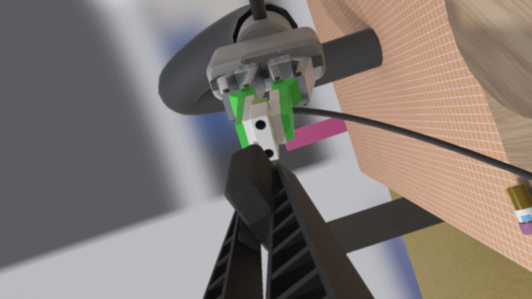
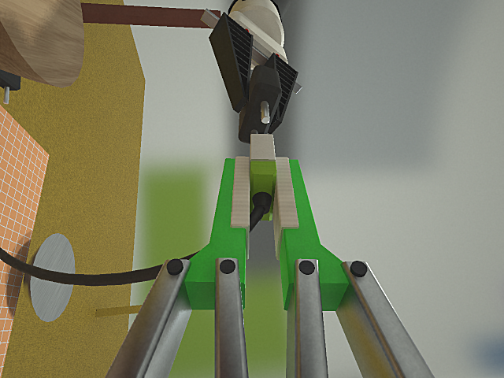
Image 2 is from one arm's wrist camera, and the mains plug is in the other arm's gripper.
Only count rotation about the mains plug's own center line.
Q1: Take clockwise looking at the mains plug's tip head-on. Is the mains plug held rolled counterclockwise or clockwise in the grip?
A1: counterclockwise
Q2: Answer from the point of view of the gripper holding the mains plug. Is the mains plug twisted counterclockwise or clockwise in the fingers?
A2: clockwise
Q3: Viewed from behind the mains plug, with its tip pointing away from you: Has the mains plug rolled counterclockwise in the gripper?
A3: no
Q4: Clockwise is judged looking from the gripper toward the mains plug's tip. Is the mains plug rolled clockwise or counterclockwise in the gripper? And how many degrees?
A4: clockwise, 19.6°
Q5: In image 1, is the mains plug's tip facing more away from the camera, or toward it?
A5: away
